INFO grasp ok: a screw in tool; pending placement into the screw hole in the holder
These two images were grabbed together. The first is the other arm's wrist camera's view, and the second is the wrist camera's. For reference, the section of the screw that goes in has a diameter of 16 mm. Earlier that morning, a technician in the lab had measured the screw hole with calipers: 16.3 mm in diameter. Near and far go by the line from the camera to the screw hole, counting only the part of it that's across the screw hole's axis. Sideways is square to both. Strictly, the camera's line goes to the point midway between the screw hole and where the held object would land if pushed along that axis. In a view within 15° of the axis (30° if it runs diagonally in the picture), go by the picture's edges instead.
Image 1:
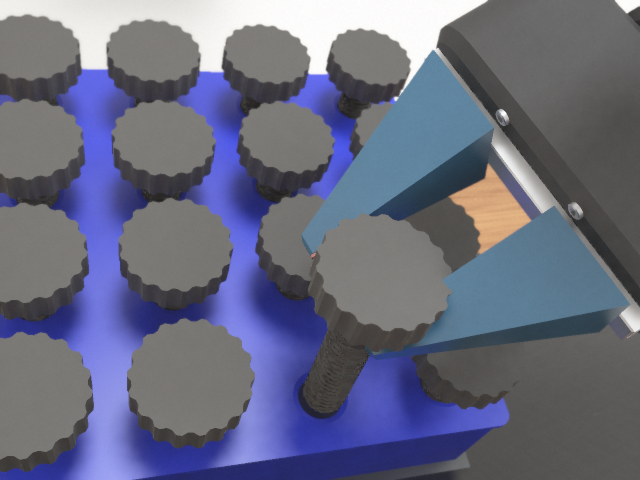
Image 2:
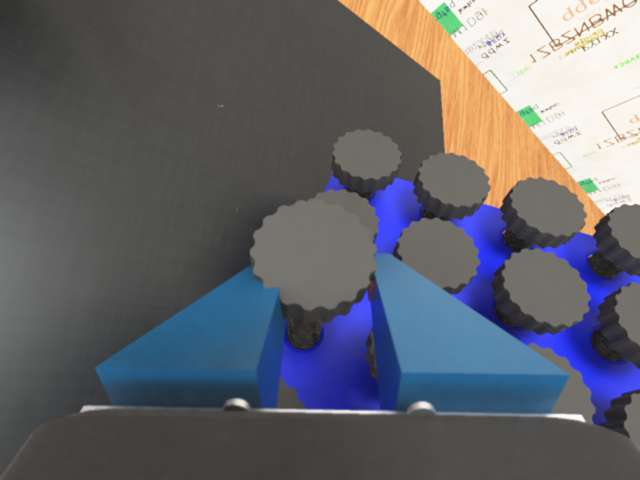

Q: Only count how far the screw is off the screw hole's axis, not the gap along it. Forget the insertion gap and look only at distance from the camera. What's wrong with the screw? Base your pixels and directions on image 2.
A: Too close to the camera.
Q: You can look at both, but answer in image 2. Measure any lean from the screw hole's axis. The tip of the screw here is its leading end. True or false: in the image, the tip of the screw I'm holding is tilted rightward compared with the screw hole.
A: False
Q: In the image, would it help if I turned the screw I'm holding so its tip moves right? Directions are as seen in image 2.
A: Yes
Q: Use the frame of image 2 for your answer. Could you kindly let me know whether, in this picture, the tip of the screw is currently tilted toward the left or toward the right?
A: The tip is tilted toward the left.
